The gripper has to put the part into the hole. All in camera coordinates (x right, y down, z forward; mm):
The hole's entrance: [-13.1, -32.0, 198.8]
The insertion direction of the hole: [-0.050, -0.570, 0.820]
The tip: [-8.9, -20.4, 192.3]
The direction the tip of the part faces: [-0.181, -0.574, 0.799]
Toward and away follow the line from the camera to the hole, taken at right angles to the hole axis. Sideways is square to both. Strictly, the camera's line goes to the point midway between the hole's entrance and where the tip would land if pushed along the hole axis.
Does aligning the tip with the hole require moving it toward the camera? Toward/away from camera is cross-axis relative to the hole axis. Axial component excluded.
Yes
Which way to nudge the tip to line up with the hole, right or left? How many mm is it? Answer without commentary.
Left, 3.7 mm
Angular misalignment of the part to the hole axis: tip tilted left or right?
Left
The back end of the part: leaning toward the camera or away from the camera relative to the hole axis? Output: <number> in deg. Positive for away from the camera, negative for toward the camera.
1
